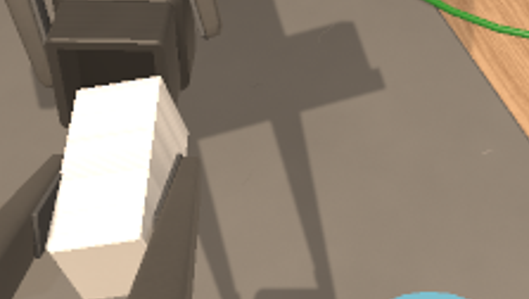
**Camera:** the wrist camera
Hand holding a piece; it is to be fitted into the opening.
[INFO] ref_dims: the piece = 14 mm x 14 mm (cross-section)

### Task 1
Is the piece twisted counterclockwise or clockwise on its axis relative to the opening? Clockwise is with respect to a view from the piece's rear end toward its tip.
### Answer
Counterclockwise
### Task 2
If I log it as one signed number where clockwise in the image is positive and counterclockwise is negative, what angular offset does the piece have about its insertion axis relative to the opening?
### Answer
-13°
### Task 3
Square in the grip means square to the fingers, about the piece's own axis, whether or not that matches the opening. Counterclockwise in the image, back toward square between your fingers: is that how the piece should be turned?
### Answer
No
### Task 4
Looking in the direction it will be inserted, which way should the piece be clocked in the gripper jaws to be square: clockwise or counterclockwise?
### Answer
Clockwise
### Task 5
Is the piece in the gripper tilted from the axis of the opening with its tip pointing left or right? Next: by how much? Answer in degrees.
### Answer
4° left
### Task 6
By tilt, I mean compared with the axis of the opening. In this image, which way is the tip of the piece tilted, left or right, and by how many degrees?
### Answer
Left, 4 degrees
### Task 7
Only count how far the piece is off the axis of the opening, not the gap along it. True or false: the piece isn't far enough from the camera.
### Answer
True
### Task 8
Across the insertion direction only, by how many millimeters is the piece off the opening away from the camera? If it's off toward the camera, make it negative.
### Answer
-2.7 mm
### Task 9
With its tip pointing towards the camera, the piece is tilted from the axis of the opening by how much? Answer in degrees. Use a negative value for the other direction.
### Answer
7
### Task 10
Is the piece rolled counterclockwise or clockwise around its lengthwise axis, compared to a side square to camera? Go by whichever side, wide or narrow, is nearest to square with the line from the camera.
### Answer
Counterclockwise
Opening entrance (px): (110, 87)
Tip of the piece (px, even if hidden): (134, 109)
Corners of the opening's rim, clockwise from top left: (56, 49), (153, 50), (161, 123), (69, 122)
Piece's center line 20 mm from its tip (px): (119, 207)
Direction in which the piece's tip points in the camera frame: [-0.01, -0.73, 0.69]
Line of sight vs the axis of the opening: 41°
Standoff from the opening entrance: 7.0 mm
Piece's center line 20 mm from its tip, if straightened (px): (113, 196)
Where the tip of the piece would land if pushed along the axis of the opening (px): (140, 82)
